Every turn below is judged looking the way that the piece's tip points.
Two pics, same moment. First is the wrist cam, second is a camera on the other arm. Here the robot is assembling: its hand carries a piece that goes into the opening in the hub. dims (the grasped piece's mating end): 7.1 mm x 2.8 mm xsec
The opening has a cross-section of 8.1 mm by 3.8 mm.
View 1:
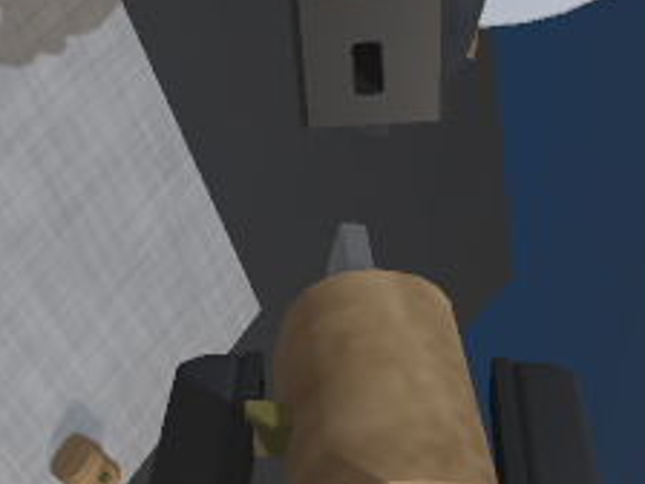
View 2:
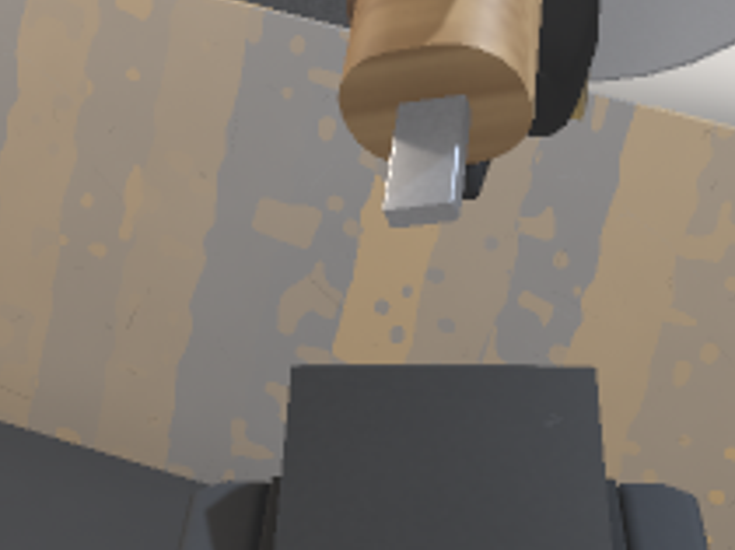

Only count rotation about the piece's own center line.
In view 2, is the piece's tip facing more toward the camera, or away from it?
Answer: toward
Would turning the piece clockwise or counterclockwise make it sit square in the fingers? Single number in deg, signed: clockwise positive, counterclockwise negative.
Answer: -13
